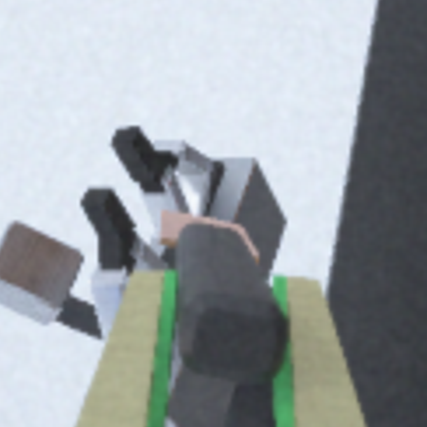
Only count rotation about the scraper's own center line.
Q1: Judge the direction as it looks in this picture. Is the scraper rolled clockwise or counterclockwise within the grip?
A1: Clockwise
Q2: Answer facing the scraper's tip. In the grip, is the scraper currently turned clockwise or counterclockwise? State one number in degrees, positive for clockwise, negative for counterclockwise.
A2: -9
